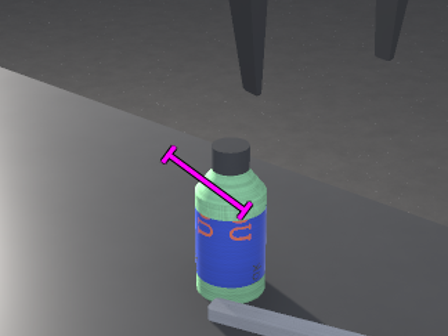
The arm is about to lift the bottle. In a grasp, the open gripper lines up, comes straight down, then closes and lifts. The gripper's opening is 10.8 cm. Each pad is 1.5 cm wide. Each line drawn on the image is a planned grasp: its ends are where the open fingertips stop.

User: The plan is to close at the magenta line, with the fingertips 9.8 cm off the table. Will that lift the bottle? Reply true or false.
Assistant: false
